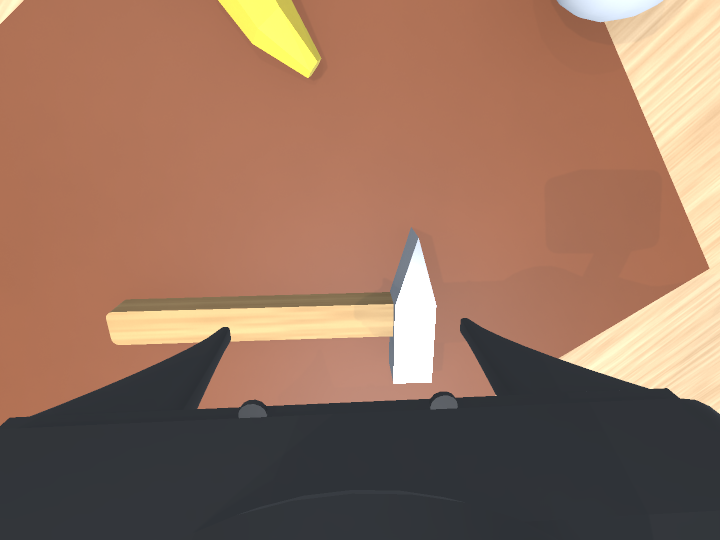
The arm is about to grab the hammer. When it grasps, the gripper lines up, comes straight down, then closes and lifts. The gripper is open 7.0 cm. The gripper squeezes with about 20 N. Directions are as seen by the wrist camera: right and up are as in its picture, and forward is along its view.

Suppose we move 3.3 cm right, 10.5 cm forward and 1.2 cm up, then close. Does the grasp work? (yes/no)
yes
